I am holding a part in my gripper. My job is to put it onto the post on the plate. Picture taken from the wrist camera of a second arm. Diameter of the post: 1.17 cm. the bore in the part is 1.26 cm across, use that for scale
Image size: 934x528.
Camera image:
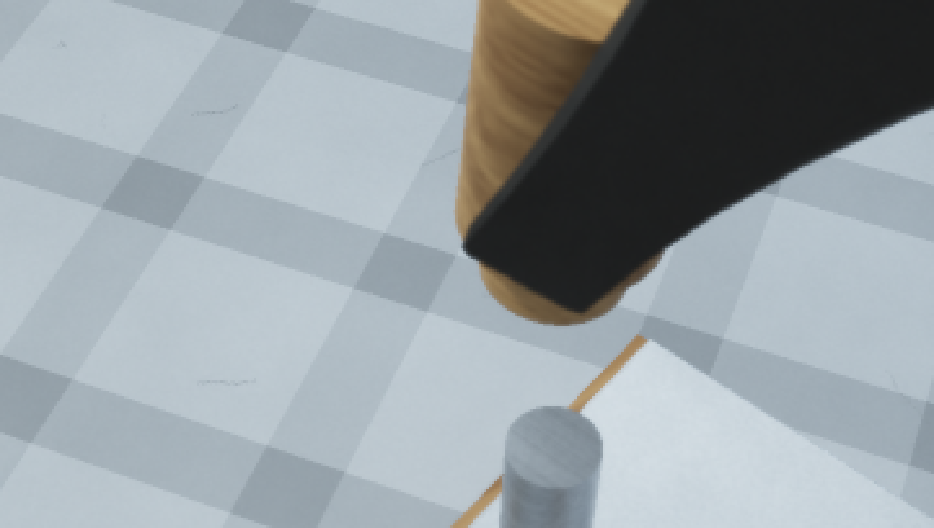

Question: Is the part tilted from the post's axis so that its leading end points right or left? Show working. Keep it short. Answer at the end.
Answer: Leading end at [553, 268]
30 mm back along its center line: [588, 67]
If it were straight, that would be at [571, 71]
The difference has a component of 16.1 px right
At about 10.26 px/mm, that's 16.1 / 10.26 = 1.6 mm
Its tail end leans asin(1.6 / 30) = 3° that way, so its leading end points left
Answer: left

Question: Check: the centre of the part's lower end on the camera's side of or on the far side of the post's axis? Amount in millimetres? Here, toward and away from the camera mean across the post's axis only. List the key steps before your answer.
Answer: Leading end at [553, 268], post at [554, 446]
Gap along the axis ≈ 27.0 mm
Pushed straight on, it lands at [540, 412]
Its miss has a component of 32.2 px away from the camera
Scale that way ≈ 6.94 px/mm
Offset = 32.2 / 6.94 = 4.6 mm
Answer: 4.6 mm to the far side

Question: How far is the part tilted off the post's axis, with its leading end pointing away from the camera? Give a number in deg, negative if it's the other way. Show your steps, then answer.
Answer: Leading end at [553, 268]
30 mm back along its center line: [588, 67]
If it were straight, that would be at [571, 71]
The difference has a component of 5.6 px away from the camera
At about 7.16 px/mm, that's 5.6 / 7.16 = 0.8 mm
Its tail end leans asin(0.8 / 30) = 2° that way, so its leading end points towards the camera
Answer: -2
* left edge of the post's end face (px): [504, 441]
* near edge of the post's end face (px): [550, 487]
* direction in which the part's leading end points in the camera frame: [-0.09, 0.68, 0.73]
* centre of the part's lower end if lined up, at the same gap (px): [568, 303]
